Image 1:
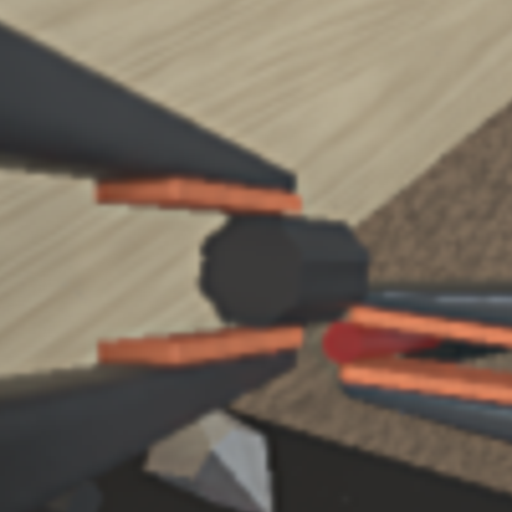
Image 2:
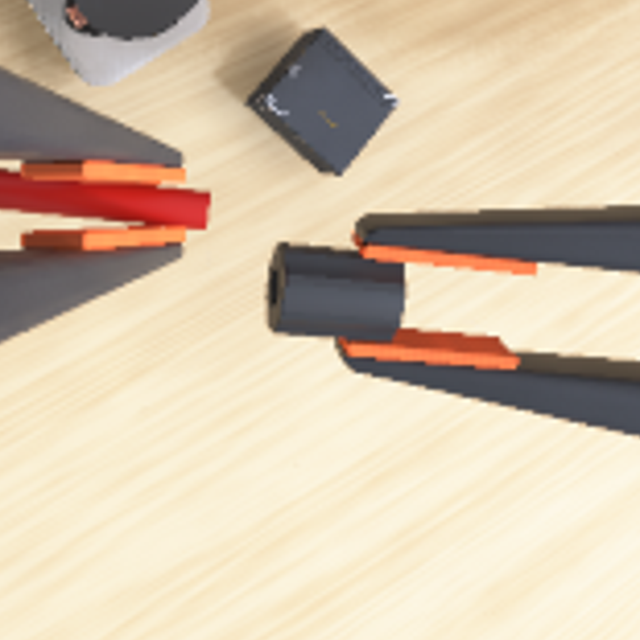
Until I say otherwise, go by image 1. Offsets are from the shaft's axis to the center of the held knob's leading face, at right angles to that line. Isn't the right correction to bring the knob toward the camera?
No
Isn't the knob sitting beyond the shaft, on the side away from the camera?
No
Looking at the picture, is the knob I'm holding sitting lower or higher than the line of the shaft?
higher
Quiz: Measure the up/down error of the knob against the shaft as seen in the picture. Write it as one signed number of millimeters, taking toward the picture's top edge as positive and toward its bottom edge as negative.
+10.9 mm
